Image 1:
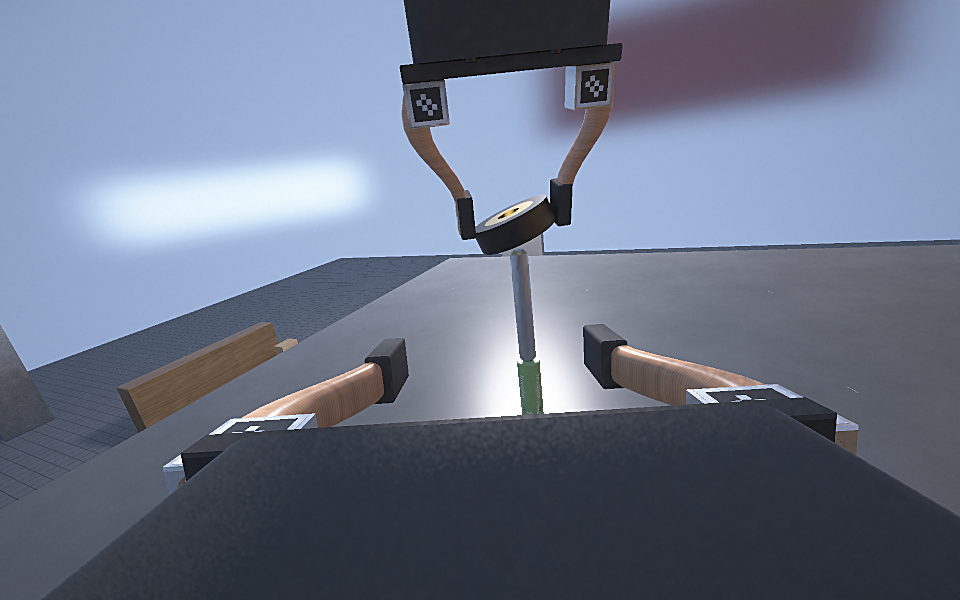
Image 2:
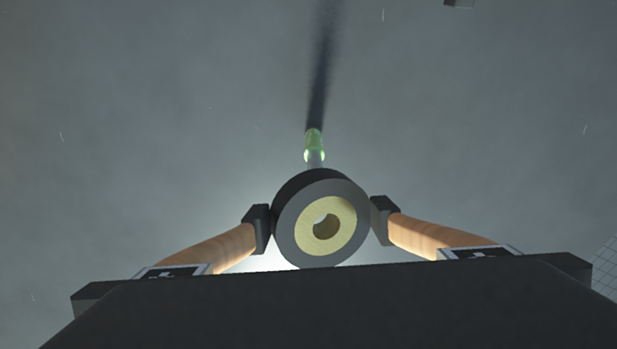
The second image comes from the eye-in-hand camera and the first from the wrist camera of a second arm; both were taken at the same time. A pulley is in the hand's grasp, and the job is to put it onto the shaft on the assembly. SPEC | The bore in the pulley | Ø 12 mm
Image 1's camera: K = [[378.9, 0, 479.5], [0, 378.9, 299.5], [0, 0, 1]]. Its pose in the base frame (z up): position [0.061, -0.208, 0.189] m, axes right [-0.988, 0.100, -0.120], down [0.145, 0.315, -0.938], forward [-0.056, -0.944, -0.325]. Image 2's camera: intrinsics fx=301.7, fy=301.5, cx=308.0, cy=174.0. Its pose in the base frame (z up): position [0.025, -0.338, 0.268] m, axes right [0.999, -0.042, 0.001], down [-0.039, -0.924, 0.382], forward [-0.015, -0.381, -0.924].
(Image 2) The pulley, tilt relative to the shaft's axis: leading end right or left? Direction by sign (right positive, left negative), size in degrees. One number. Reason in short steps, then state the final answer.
Leading end at (315, 211)
10 mm back along its center line: (323, 223)
If it were straight, that would be at (315, 224)
The difference has a component of 8.2 px right
At about 2.47 px/mm, that's 8.2 / 2.47 = 3.3 mm
Its rear end leans asin(3.3 / 10) = 19° that way, so its leading end points left
So: -19
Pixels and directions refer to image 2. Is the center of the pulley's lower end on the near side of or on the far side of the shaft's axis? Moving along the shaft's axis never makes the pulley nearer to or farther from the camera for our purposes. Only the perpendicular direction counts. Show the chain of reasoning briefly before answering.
Image 2: leading end at (315, 211), shaft at (316, 201)
Image 1: leading end at (518, 236), shaft at (518, 249)
Let g be the gap along the axis, d the offset away from image 2's camera, and s the offset to the right in image 2
s ≈ -1.0 mm
In image 2 it looks 4.3 mm out along the axis: 0.46 g + 0.89 d + 0.01 s = 4.3
In image 1 it looks 7.0 mm out along the axis: 0.98 g + 0.21 d - 0.04 s = 7.0
Solving: g = 6.8 mm, d = 1.3 mm
So: far side
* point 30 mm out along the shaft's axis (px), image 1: (513, 190)
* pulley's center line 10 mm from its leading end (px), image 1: (510, 218)
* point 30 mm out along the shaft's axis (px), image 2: (319, 240)
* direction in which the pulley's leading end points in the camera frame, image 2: [-0.33, -0.35, 0.87]
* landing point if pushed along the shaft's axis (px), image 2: (314, 204)
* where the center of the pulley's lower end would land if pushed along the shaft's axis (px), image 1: (519, 248)
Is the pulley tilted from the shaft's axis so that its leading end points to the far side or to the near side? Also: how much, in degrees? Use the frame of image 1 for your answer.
far side, 3°
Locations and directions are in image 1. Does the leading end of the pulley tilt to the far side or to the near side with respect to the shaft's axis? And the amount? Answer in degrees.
far side, 3°
